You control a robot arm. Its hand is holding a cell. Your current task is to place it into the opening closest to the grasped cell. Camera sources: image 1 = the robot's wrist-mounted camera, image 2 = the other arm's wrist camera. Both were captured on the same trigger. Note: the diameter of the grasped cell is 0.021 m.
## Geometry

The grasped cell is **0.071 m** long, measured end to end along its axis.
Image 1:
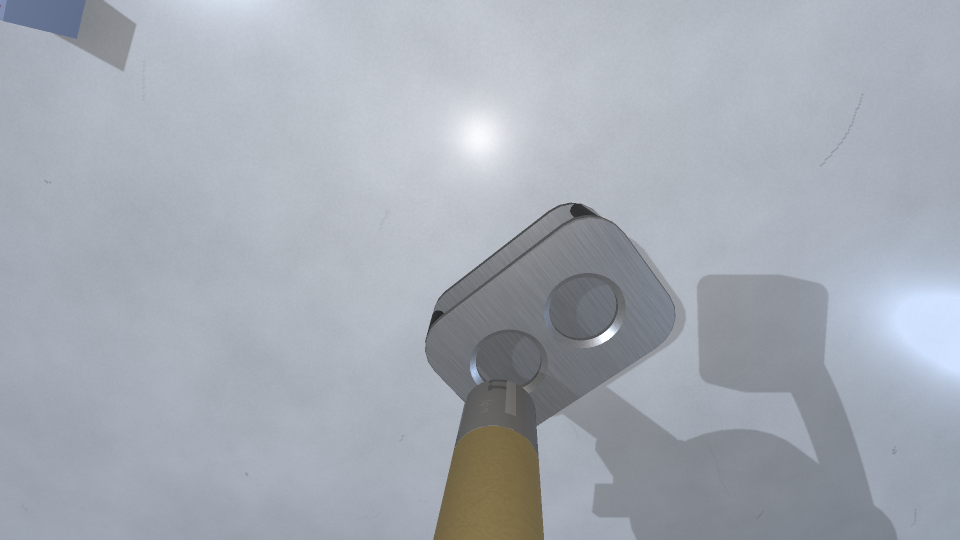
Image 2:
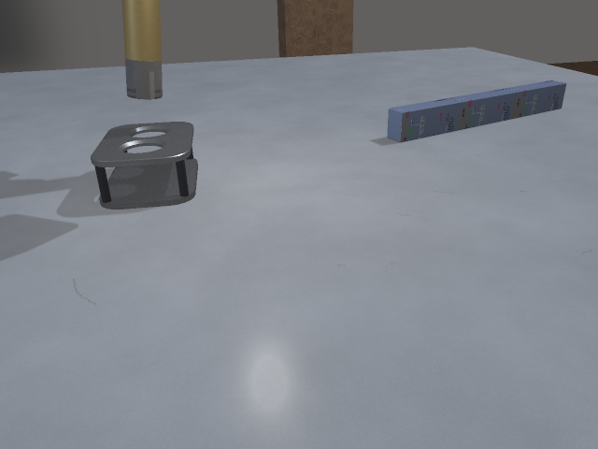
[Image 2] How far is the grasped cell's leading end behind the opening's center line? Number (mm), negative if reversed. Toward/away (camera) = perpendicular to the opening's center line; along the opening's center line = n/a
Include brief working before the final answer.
Image 2: tip at (144, 96), opening at (148, 131)
Image 1: tip at (499, 411), opening at (508, 364)
Let g be the gap along the axis, d the offset away from image 2's camera, and s the offset to the right in image 2
s ≈ 0.9 mm
In image 2 it looks 21.1 mm out along the axis: 0.97 g + 0.25 d = 21.1
In image 1 it looks -4.4 mm across the axis (right is positive): -0.76 d - 0.65 s = -4.4
Solving: g = 20.5 mm, d = 5.0 mm
Answer: +5.0
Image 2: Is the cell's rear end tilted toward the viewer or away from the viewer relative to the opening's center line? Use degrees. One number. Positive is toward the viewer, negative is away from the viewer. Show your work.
If it were straight, the cell would be seen about 79° from end-on
It's seen about 80° from end-on
Its rear end leans 80 - 79 = 1° away from the viewer, so its tip points toward the viewer
Answer: -1
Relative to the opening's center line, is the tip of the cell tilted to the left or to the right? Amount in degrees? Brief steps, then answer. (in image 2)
Tip at (144, 96)
50 mm back along its center line: (141, 8)
If it were straight, that would be at (131, 8)
The difference has a component of 10.0 px to the right
At about 1.8 px/mm, that's 10.0 / 1.8 = 5.6 mm
Its rear end leans asin(5.6 / 50) = 6° that way, so its tip points to the left
Answer: 6° left
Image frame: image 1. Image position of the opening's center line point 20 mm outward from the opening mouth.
(513, 401)
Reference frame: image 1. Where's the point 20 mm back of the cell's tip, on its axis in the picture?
(495, 457)
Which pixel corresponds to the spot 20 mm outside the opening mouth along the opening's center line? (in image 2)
(143, 99)
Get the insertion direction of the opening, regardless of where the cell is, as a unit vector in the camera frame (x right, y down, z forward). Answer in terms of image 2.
[0.02, 0.90, 0.44]
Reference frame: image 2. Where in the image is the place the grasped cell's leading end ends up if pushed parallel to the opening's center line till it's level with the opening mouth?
(150, 129)
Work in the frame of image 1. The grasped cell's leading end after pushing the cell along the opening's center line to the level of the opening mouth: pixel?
(496, 372)
